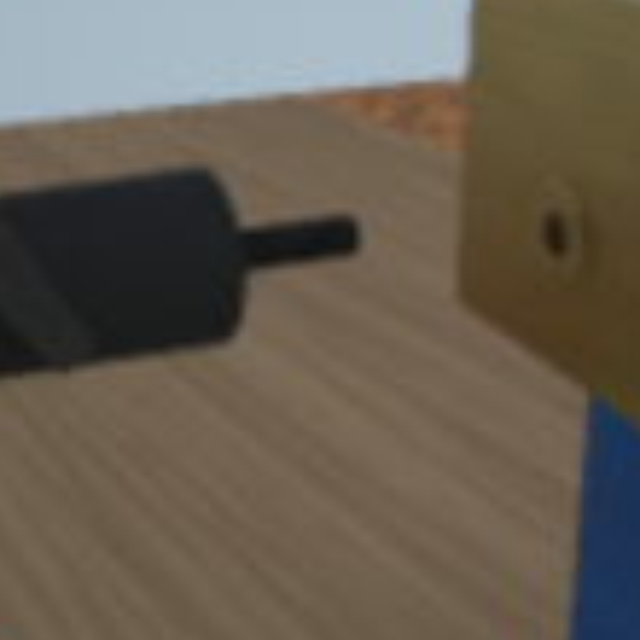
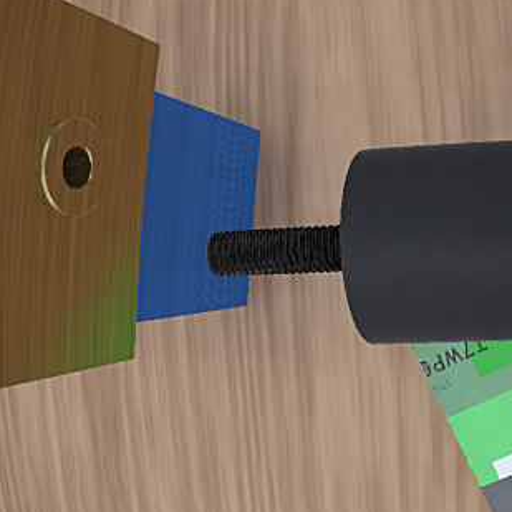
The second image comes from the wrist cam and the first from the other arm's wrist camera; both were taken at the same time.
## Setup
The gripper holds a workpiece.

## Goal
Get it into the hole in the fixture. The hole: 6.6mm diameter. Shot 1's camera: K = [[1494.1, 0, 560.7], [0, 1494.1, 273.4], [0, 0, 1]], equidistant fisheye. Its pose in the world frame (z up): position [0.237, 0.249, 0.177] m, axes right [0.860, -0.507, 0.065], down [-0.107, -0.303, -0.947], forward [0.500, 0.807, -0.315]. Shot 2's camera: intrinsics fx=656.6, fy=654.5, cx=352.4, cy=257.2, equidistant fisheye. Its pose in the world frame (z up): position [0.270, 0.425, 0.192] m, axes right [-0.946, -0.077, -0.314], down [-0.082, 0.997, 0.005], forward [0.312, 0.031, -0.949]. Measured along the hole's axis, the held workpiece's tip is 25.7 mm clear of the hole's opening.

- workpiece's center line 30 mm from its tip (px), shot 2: [442, 243]
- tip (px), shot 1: [350, 234]
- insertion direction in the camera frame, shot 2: [-0.95, -0.08, 0.31]
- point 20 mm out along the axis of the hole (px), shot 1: [423, 251]
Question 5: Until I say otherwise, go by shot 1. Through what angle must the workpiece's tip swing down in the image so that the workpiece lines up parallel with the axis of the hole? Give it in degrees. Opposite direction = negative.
2
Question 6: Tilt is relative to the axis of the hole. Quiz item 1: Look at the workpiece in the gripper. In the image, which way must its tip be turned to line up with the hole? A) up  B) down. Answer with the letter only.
B
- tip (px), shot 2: [216, 254]
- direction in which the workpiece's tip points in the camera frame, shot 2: [-0.95, 0.04, 0.32]
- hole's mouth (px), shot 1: [554, 236]
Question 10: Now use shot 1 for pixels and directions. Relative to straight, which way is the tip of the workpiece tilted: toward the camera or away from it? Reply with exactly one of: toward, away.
away
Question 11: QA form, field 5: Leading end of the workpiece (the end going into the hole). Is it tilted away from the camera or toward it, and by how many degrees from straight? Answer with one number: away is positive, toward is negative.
7°
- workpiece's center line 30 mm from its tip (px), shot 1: [147, 264]
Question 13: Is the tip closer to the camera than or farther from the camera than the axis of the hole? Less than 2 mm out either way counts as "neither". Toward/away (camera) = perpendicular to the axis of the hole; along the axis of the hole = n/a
farther
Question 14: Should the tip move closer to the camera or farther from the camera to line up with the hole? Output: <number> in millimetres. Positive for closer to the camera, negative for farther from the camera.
11
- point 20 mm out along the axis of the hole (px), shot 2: [186, 169]
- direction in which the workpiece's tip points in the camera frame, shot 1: [0.79, -0.14, 0.60]
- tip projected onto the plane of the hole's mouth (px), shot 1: [515, 217]
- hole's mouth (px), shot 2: [78, 167]
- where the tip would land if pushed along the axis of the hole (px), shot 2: [74, 240]
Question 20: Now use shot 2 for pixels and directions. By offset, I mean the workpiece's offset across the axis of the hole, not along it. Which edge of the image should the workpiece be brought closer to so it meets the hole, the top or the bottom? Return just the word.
top
